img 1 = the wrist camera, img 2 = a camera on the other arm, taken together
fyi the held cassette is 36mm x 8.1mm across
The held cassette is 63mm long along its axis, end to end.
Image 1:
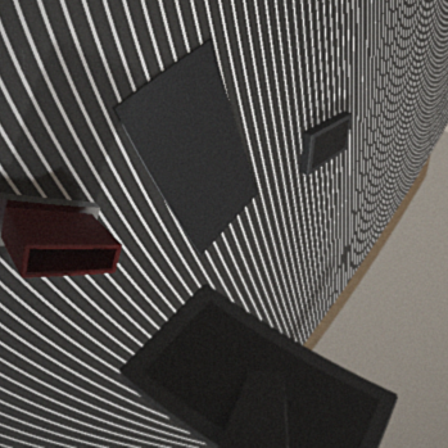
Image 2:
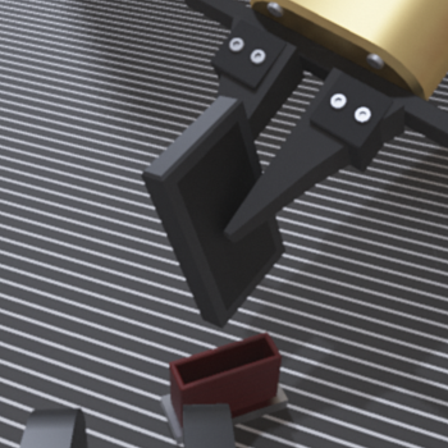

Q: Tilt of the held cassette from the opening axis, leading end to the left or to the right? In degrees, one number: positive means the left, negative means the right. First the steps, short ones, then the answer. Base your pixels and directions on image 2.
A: Leading end at (246, 286)
50 mm back along its center line: (204, 170)
If it were straight, that would be at (254, 166)
The difference has a component of 49.0 px to the left
At about 3.56 px/mm, that's 49.0 / 3.56 = 13.8 mm
Its tail end leans asin(13.8 / 50) = 16° that way, so its leading end points to the right
Answer: -16
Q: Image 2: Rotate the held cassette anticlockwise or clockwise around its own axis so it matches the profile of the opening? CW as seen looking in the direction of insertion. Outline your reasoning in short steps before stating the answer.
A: Across its leading end, its midline runs from (214, 324) to (275, 251)
Matched to the opening, that would run from (198, 309) to (292, 263)
So it's rolled about 30° anticlockwise
Answer: Clockwise
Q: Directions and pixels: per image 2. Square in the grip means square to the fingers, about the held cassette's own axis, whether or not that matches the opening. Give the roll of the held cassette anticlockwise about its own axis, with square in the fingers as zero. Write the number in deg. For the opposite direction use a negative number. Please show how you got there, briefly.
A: Across its leading end, its midline runs from (214, 324) to (275, 251)
Square in the fingers, that would run from (212, 323) to (277, 252)
So it's rolled about 3° anticlockwise
Answer: 3
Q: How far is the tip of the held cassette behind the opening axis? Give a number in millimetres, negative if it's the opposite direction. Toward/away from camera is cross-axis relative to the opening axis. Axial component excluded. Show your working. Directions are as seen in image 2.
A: Image 2: leading end at (246, 286), opening at (225, 359)
Image 1: leading end at (163, 329), opening at (74, 260)
Let g be the gap along the axis, d the offset away from image 2's camera, and s the offset to the right in image 2
s ≈ 5.7 mm
In image 2 it looks 23.7 mm out along the axis: 0.59 g + 0.8 d - 0.01 s = 23.7
In image 1 it looks 5.7 mm across the axis (right is positive): -0.94 d - 0.34 s = 5.7
Solving: g = 51.3 mm, d = -8.1 mm
Answer: -8.1
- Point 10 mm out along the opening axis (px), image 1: (87, 276)
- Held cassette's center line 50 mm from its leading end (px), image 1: (327, 433)
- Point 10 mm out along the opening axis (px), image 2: (226, 343)
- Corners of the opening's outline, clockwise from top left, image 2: (175, 364), (265, 336), (275, 354), (184, 384)
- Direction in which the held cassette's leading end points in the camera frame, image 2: [0.29, 0.71, 0.65]
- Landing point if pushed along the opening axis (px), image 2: (239, 378)
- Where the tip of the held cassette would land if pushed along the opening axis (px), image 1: (75, 237)
